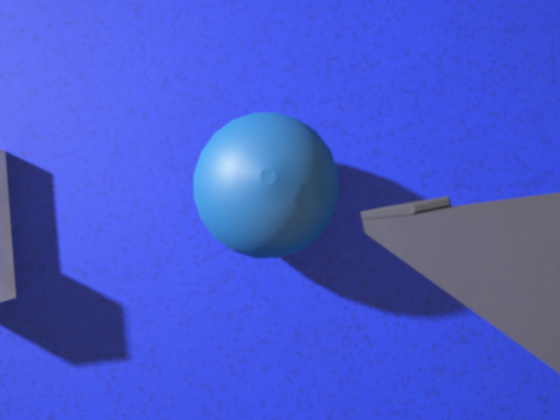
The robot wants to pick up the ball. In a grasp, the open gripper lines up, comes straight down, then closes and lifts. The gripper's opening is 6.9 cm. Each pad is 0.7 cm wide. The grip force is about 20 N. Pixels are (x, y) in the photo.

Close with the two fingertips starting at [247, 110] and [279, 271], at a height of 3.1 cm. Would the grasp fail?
No.
